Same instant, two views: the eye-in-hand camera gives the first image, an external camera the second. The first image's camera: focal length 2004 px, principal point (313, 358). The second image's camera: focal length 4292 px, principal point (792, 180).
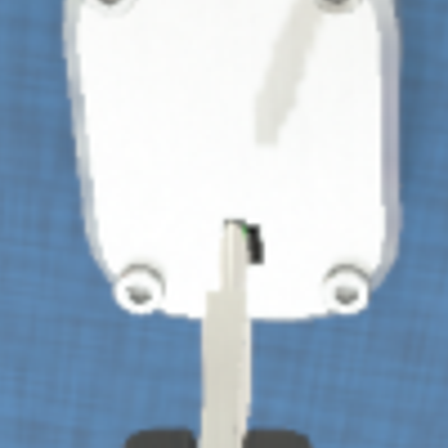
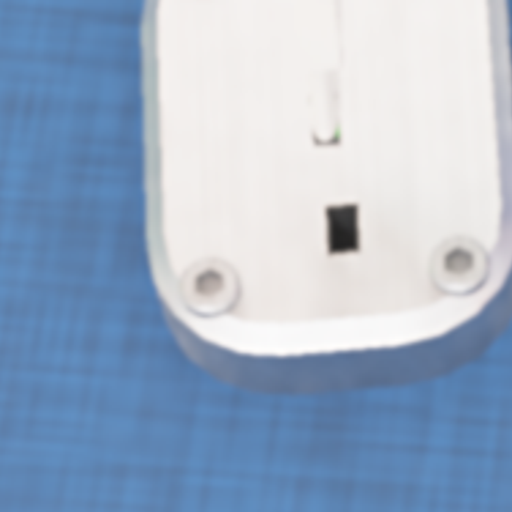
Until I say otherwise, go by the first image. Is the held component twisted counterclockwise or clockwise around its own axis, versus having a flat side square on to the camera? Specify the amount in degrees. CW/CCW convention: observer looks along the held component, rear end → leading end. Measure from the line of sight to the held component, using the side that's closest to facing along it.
Hard to tell from this view: probably between 5° clockwise and 24° counterclockwise. I'd look again from closer, or from another side.
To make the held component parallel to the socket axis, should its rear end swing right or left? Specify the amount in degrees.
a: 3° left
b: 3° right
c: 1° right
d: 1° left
a
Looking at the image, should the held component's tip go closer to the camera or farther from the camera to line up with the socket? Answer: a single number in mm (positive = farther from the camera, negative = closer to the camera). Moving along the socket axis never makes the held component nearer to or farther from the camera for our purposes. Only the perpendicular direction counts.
5.6
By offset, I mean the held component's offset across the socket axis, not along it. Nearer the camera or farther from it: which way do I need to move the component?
Farther from it.
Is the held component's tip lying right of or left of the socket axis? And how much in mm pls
Left, 1.5 mm
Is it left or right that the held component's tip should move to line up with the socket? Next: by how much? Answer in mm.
Right, 1.5 mm
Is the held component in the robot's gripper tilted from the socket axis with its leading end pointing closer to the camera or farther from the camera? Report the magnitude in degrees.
Farther, 1°
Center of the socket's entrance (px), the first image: (248, 244)
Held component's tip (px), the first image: (235, 235)
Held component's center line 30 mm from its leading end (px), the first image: (223, 414)
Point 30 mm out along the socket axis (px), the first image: (219, 418)
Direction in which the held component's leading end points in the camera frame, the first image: [0.00, -0.55, 0.83]
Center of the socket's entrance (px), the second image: (342, 228)
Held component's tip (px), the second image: (327, 125)
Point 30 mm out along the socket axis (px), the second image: (306, 55)
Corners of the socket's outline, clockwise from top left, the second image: (324, 204), (358, 201), (361, 252), (326, 255)
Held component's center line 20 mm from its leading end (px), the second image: (317, 2)
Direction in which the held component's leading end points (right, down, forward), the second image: [-0.06, 0.48, 0.87]
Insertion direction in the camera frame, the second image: [0.00, 0.47, 0.88]
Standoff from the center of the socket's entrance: 7.9 mm
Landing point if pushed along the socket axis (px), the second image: (336, 169)
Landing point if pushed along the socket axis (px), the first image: (242, 195)
